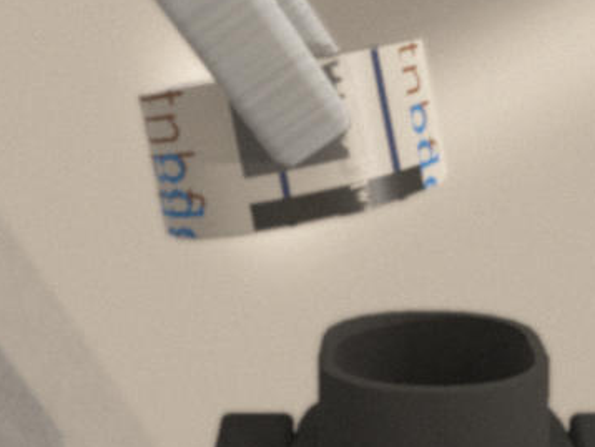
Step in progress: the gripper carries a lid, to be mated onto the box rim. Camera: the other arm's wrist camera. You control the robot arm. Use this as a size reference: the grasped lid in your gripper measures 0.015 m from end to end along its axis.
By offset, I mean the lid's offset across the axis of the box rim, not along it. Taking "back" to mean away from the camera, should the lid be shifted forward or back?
back
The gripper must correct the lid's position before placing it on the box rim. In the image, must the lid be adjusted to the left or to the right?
To the right
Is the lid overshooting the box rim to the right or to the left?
left
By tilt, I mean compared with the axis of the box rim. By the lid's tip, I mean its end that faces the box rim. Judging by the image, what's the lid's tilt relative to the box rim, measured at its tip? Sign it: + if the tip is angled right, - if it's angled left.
11°
